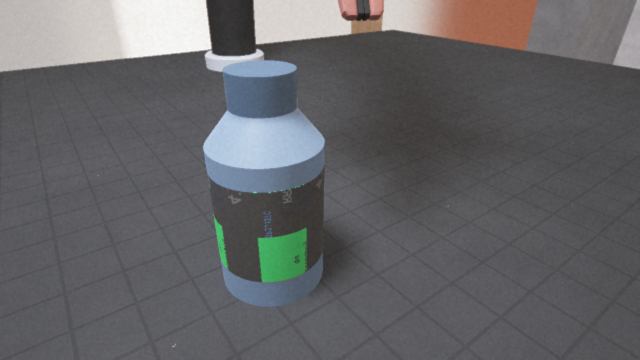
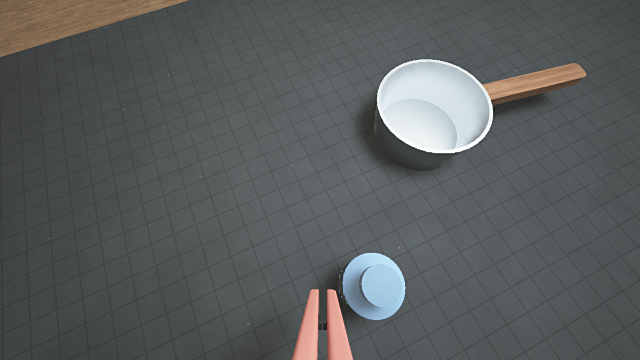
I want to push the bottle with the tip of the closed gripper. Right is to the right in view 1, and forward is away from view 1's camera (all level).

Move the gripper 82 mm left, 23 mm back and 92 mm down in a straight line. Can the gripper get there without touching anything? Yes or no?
No
